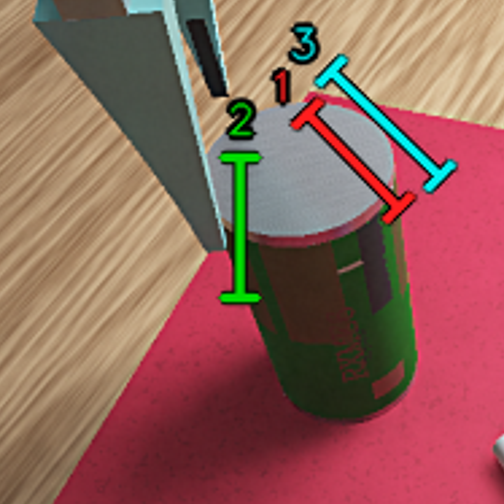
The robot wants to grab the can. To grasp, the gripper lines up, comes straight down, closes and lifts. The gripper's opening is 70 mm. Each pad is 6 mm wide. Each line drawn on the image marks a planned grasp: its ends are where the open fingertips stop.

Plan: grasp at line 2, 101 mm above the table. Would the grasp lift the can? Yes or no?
No
